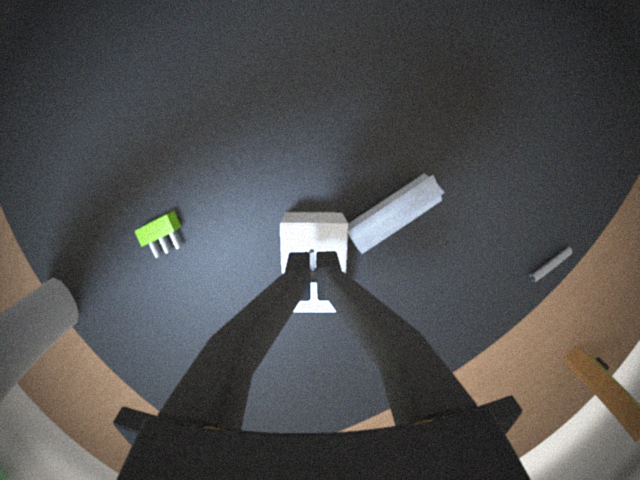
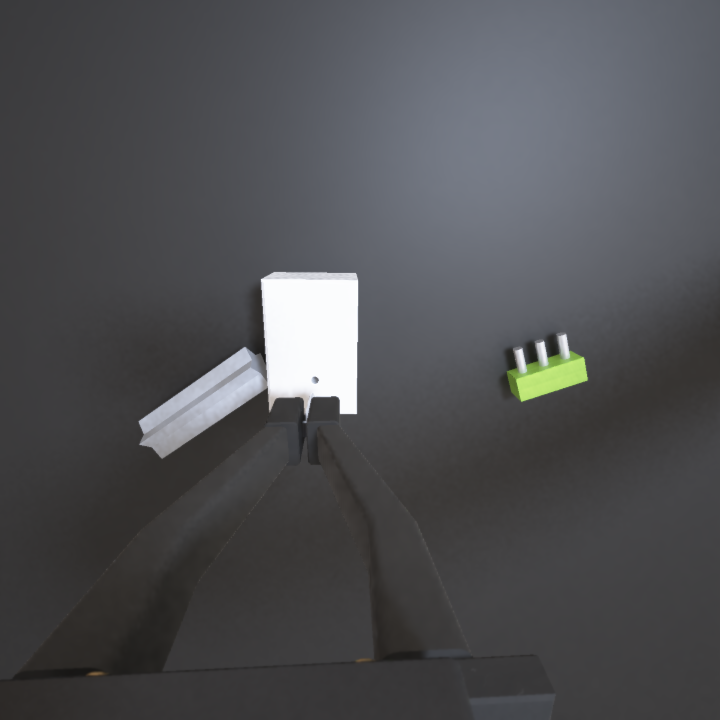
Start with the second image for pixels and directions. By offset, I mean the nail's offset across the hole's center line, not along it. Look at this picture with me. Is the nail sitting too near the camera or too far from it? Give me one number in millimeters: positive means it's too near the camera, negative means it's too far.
-2.4 mm
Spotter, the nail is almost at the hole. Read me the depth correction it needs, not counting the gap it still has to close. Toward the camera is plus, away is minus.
+2.4 mm
